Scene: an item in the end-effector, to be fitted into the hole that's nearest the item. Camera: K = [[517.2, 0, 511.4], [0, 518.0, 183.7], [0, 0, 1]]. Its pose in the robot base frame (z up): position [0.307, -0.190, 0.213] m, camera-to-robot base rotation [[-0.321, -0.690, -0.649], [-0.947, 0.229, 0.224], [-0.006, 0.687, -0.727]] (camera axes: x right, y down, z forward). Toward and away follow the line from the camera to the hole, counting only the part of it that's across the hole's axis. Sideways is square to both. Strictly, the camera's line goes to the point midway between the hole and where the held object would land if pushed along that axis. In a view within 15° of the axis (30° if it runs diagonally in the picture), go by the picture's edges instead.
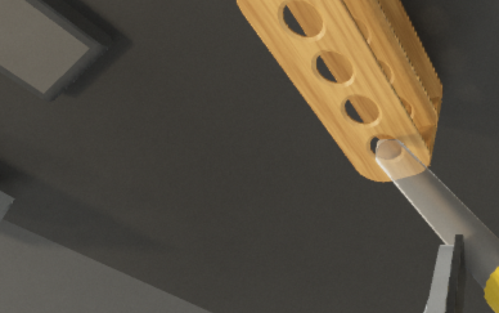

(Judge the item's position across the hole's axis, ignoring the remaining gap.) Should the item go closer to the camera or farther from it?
Farther

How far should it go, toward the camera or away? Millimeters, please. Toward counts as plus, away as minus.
-5.5 mm
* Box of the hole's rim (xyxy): [369, 136, 401, 161]

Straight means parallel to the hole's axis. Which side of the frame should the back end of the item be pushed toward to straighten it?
Left

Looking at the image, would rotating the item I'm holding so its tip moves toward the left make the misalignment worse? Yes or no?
Yes
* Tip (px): [380, 143]

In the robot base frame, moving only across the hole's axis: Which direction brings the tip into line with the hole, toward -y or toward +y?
+y
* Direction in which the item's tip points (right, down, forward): [-0.53, -0.43, 0.73]

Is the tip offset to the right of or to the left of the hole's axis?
Left

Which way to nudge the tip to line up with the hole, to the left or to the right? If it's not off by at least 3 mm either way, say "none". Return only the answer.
none

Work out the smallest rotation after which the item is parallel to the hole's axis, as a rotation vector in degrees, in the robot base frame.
[-34, 0, 0]

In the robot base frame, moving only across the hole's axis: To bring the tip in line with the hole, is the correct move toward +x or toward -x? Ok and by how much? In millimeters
-x, 5.7 mm
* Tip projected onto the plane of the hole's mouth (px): [382, 137]
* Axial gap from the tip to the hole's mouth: 3.7 mm
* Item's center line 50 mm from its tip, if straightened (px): [351, 240]
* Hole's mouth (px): [385, 148]

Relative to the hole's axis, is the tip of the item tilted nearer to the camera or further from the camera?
Further

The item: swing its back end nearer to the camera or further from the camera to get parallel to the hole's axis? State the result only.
Further

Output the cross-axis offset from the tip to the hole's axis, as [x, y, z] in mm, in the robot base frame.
[-5.7, 1.8, 0.0]
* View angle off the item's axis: 30 degrees
